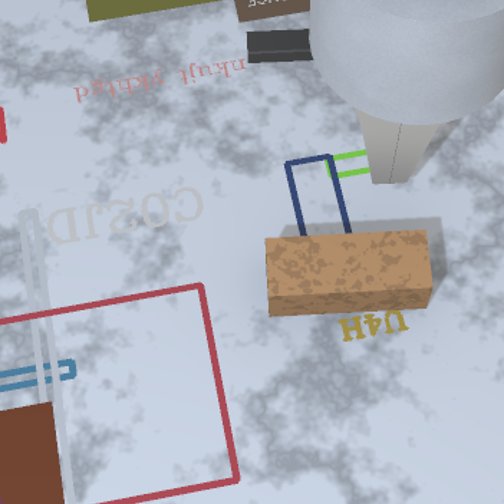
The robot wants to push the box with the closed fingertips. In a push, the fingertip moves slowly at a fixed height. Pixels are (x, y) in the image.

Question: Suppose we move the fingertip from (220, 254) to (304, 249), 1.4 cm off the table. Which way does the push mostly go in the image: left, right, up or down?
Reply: right

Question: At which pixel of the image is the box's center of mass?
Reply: (346, 273)

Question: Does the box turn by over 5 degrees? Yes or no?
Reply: Yes
